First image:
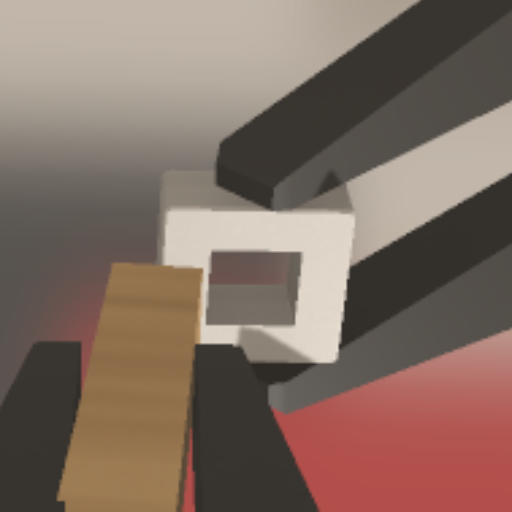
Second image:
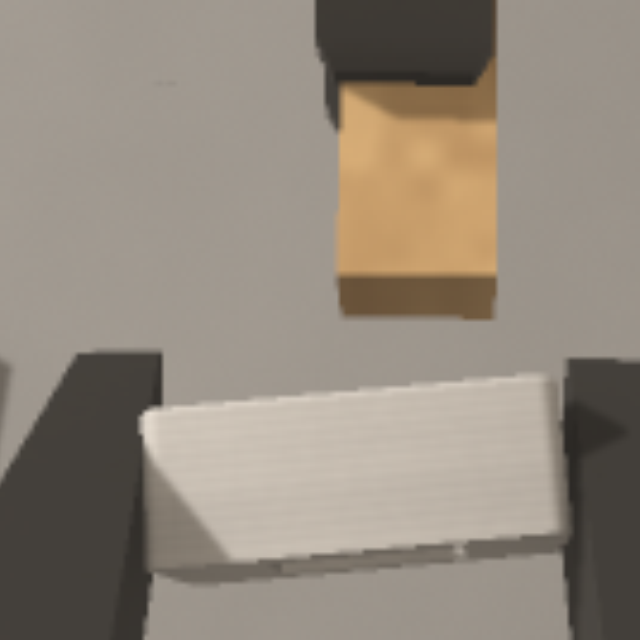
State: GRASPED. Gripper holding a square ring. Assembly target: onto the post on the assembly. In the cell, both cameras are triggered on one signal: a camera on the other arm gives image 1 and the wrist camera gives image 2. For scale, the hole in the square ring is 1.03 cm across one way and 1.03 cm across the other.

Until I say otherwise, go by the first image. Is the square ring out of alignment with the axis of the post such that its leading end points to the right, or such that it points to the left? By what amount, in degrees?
right, 7°
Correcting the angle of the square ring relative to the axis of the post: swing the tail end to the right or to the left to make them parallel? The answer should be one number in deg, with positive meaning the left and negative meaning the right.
-7
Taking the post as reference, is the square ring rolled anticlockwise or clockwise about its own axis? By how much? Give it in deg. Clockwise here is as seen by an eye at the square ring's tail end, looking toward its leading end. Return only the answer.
anticlockwise, 2°
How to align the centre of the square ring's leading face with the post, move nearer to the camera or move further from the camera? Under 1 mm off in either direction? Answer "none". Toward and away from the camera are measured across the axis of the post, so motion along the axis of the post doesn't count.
nearer
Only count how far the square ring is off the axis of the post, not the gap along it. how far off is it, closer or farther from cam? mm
farther, 2 mm
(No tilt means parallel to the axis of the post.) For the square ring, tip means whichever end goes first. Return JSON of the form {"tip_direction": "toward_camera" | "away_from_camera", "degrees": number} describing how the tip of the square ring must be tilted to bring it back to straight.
{"tip_direction": "toward_camera", "degrees": 5}
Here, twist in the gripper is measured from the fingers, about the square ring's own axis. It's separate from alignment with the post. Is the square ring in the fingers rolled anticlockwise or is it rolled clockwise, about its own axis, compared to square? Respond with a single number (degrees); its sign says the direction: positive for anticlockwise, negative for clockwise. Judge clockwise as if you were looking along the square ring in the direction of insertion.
3
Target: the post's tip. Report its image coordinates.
[156, 304]
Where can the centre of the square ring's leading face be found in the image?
[253, 288]
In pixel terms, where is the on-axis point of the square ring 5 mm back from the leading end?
[249, 262]
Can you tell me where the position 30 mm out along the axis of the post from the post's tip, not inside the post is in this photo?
[178, 176]
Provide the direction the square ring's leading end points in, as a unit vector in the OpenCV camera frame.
[0.04, 0.41, -0.91]
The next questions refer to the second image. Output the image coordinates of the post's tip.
[417, 297]
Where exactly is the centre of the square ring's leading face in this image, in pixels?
[359, 412]
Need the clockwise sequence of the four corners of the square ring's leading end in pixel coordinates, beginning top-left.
[138, 409], [557, 371], [547, 415], [189, 447]
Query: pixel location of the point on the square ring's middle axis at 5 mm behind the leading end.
[365, 508]
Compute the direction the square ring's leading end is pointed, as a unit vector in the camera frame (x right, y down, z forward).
[-0.08, -0.92, 0.38]
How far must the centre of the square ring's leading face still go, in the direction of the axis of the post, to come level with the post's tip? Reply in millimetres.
9 mm
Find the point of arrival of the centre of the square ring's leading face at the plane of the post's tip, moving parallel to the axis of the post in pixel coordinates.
[363, 246]
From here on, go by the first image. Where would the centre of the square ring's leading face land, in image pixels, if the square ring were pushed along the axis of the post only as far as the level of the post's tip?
[251, 335]
